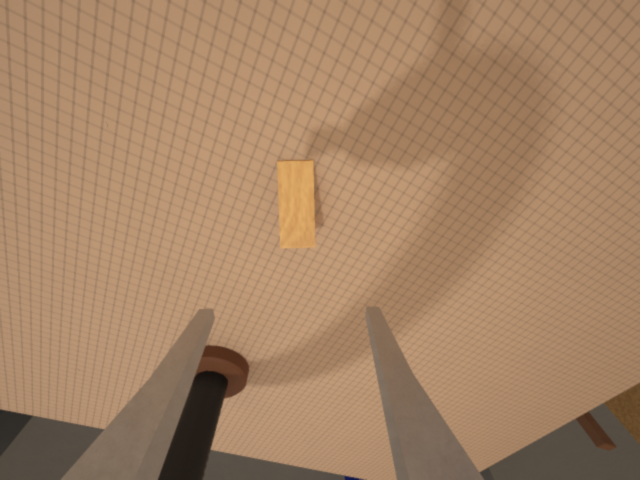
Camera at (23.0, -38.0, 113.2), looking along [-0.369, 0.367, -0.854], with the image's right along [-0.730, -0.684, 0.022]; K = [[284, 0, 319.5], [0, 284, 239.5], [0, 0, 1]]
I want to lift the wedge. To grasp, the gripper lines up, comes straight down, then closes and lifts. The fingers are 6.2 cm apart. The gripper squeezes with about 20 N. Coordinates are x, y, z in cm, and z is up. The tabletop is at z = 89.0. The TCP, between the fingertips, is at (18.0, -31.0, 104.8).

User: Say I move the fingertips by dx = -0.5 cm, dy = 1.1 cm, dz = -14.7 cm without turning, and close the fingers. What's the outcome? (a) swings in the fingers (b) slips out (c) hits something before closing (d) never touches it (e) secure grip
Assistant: e

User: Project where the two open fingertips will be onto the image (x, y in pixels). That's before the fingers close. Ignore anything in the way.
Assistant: (262, 197) and (333, 197)

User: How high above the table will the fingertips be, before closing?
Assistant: 1.1 cm

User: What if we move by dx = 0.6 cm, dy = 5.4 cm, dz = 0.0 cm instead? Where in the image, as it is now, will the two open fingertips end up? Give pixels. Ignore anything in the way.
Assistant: (140, 368) and (273, 366)
